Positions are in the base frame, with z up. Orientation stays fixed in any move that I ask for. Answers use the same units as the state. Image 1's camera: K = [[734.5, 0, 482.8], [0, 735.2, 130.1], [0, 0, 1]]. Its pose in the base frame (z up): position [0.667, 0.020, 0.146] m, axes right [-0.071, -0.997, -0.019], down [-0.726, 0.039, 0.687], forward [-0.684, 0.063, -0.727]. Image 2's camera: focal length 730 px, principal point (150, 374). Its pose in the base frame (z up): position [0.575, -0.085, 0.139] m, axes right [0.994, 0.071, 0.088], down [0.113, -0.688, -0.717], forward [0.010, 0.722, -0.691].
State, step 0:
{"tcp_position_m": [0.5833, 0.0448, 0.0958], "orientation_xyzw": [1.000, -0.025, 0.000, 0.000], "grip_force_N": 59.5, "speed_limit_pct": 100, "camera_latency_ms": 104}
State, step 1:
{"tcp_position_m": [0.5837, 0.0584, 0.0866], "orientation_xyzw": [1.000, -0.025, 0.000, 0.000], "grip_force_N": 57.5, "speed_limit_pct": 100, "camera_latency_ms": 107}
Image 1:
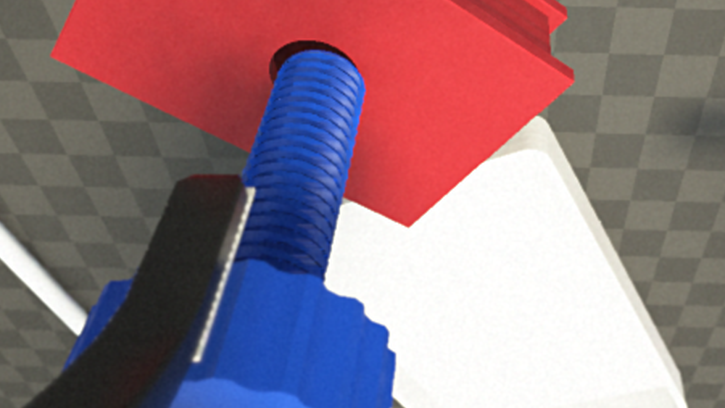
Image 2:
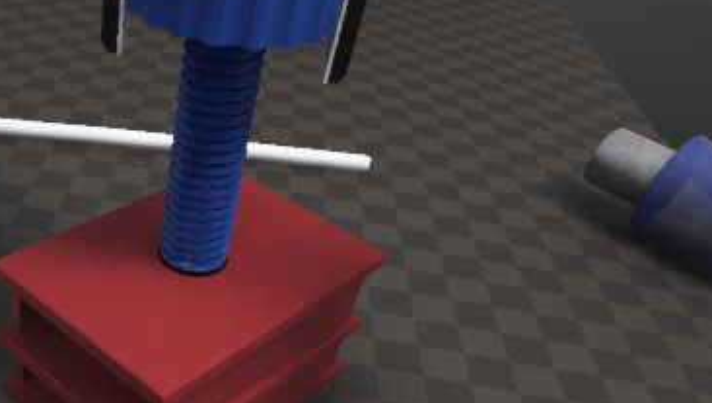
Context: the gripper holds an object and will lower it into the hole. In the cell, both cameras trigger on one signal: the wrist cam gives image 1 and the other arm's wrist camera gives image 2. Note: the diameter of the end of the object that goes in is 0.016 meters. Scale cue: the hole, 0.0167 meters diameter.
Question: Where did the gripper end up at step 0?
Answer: [0.5833, 0.0448, 0.0958]

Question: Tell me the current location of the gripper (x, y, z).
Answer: [0.5837, 0.0584, 0.0866]
